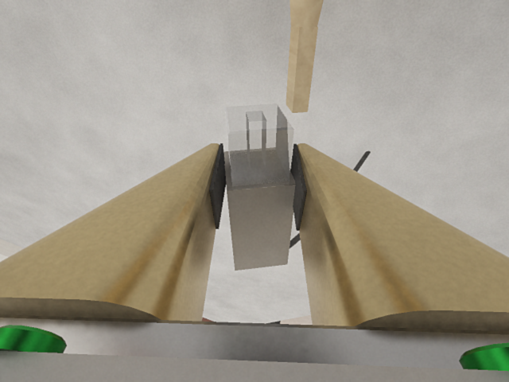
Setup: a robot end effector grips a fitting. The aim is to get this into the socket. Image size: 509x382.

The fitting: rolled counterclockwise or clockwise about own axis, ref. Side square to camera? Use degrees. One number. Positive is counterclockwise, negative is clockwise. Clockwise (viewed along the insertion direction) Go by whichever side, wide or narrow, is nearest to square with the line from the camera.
17

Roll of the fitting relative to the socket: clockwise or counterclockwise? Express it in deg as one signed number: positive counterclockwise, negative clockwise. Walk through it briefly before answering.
Across its tip, its midline runs from (288, 108) to (303, 107)
Matched to the socket, that would run from (288, 108) to (303, 107)
So it's rolled about 0°
=> 0
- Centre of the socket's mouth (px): (255, 115)
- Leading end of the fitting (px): (296, 108)
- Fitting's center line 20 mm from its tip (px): (306, 1)
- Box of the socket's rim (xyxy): [245, 110, 266, 121]
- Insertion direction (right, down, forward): [0.03, 0.80, 0.60]
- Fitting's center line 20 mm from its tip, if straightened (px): (306, 1)
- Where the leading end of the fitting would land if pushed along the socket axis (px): (295, 114)
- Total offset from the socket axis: 9.6 mm
